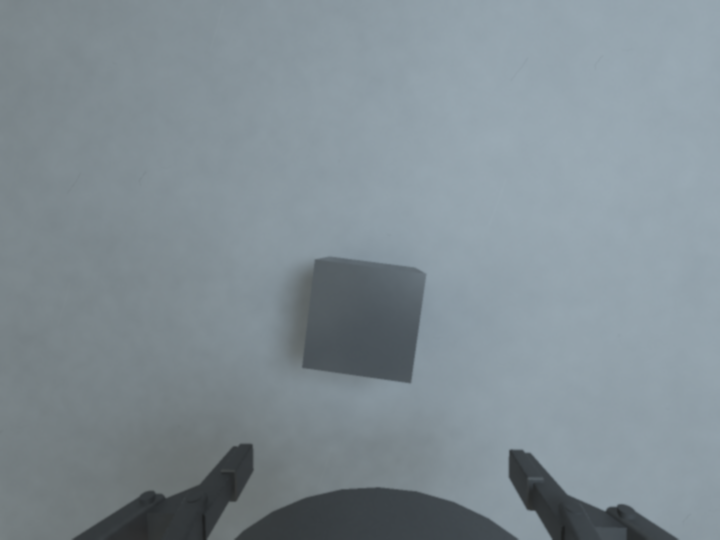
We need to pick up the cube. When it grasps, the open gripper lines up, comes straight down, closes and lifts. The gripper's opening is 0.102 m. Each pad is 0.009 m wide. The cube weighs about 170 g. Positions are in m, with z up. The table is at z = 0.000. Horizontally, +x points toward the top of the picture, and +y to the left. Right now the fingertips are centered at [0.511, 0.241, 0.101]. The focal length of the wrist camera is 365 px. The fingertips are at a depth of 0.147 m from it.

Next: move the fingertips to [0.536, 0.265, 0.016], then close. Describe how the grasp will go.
It's held firmly, and lifts cleanly.

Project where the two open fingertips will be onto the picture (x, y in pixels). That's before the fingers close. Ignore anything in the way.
[262, 341] and [422, 342]

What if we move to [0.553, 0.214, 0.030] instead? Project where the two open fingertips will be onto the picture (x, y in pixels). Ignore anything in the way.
[338, 320] and [514, 321]

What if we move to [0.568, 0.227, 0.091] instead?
[292, 314] and [538, 315]
